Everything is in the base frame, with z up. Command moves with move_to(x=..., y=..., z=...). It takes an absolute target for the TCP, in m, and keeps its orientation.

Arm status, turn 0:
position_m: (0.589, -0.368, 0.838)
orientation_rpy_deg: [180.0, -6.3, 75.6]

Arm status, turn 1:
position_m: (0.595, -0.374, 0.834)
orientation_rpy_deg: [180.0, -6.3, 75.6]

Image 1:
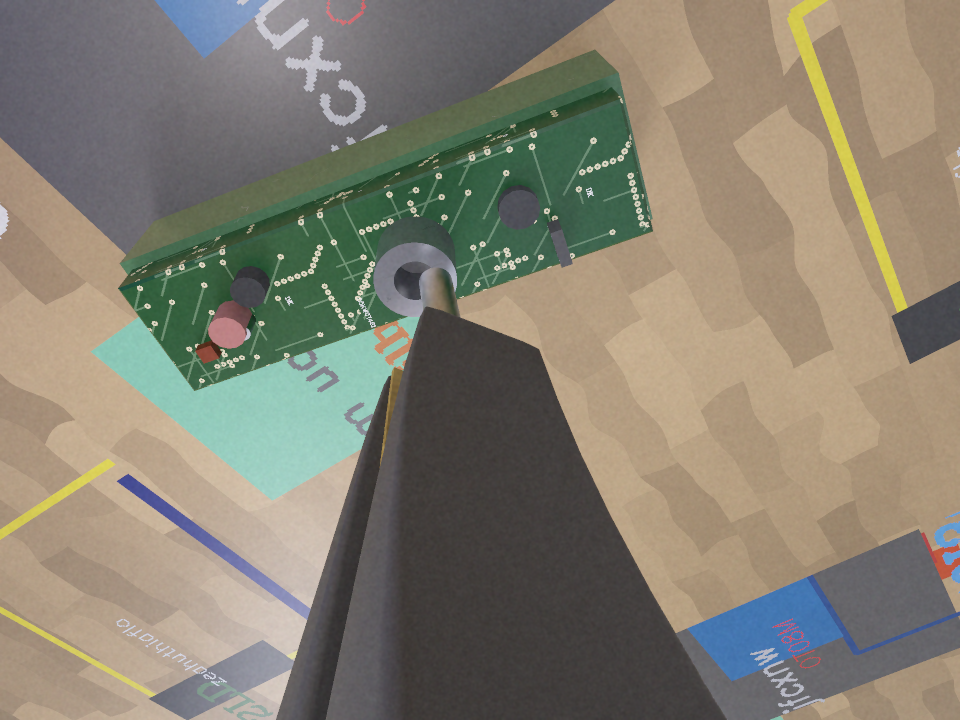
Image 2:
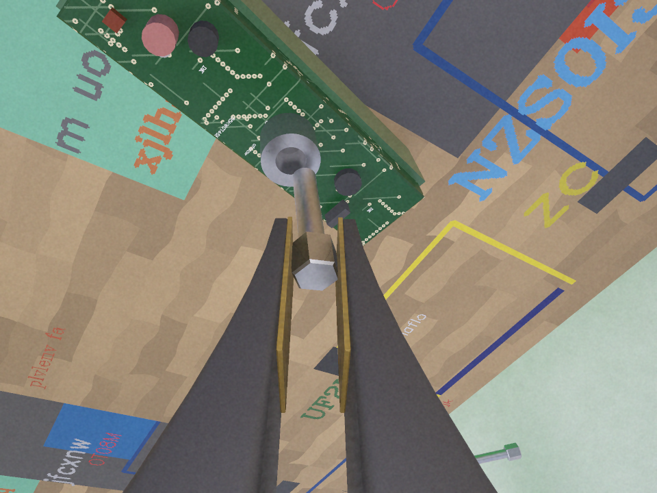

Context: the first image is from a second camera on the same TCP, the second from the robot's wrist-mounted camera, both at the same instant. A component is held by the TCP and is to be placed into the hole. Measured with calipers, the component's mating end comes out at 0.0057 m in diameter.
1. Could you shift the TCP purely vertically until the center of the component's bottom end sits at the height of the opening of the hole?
move_to(x=0.595, y=-0.374, z=0.830)

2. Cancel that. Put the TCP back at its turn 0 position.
move_to(x=0.589, y=-0.368, z=0.838)

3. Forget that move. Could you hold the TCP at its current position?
move_to(x=0.595, y=-0.374, z=0.834)
